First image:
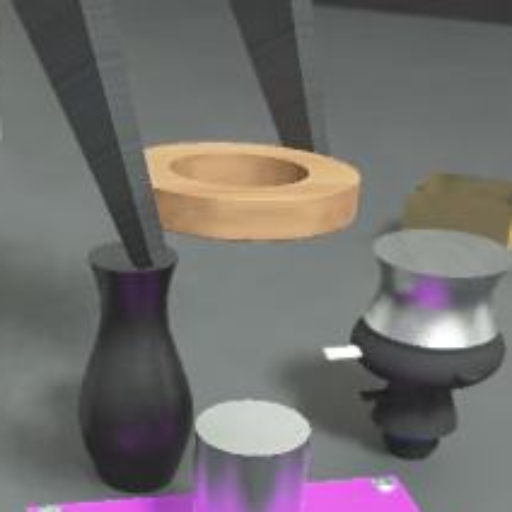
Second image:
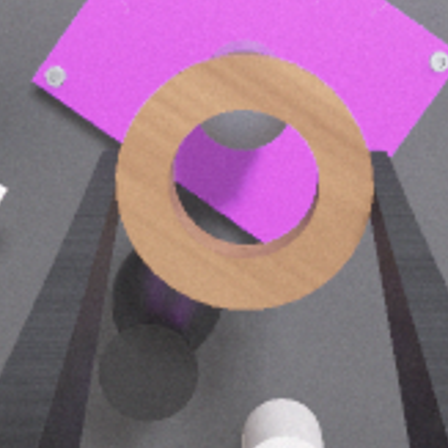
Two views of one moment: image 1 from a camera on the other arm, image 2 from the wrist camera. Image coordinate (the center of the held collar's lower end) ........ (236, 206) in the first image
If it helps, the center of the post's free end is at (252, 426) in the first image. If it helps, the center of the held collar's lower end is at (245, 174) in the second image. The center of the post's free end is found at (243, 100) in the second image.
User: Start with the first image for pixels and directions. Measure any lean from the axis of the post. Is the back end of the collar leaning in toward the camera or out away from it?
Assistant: away

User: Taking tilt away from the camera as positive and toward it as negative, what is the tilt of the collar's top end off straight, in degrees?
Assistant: +2°

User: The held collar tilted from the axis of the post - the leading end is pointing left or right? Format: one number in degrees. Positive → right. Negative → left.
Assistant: -1

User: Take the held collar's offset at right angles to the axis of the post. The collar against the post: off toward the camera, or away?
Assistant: away

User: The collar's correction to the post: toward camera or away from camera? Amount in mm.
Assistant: Toward camera, 4.4 mm.
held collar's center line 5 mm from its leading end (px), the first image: (238, 179)
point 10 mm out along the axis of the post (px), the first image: (255, 384)
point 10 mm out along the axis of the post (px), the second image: (243, 106)
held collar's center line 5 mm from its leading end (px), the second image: (244, 181)
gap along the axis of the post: 45.5 mm
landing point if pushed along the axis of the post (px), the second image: (245, 129)
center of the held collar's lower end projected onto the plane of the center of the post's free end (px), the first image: (227, 415)

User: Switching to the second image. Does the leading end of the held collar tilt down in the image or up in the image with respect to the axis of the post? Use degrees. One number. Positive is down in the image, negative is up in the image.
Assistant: -1

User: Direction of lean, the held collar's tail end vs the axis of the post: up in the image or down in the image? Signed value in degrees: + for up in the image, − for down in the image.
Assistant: -1
